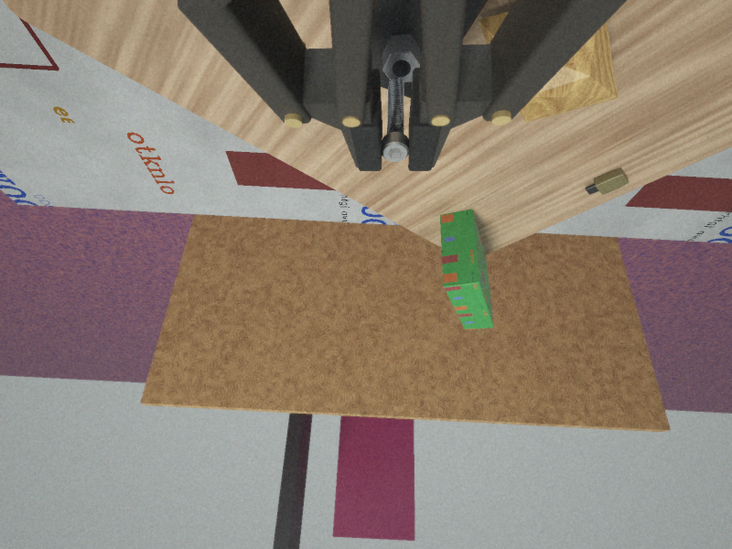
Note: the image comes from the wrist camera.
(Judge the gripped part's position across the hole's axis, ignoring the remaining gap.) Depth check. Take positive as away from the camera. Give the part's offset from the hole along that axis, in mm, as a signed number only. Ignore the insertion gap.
+4.5

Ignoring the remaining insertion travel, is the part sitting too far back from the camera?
Yes.

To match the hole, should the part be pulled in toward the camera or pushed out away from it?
Pulled in

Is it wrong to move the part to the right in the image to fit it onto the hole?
No

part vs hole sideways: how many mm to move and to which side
1.9 mm, right
